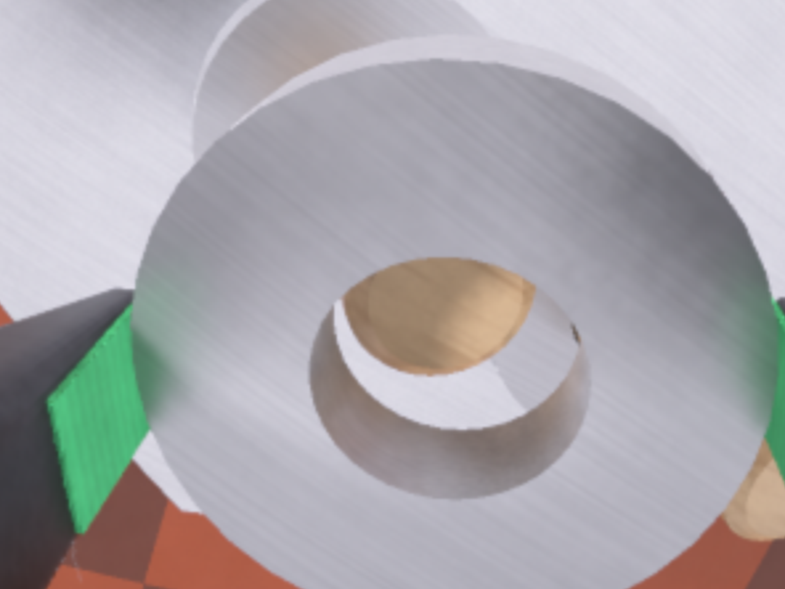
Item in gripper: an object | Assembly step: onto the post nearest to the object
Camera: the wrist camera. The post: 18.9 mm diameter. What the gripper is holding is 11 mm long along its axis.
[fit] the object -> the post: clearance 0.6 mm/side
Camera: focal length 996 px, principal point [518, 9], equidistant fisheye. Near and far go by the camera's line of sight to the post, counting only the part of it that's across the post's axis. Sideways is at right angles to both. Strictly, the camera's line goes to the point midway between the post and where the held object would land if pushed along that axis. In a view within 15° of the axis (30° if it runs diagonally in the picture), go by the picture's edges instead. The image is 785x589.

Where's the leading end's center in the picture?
[457, 324]

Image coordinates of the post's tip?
[446, 299]

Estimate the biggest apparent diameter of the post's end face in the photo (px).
158

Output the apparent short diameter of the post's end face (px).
137

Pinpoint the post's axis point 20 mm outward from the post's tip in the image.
[510, 410]

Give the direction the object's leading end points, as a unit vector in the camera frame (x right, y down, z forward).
[0.00, -0.13, 0.99]

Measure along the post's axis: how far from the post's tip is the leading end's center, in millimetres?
11.7 mm

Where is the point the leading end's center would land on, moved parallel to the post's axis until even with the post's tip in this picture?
[425, 266]

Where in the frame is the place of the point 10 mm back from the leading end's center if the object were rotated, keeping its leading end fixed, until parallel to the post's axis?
[491, 385]

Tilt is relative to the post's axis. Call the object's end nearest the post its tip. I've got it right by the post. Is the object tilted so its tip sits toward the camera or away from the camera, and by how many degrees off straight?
Tip away from the camera, 10°

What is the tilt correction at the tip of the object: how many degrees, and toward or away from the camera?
10° toward the camera

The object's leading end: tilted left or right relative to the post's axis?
right

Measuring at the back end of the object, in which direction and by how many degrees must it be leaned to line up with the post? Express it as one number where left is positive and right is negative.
-15°

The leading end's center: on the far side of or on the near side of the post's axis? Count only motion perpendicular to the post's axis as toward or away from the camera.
near side

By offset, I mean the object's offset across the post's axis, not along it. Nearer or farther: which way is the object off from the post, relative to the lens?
Nearer
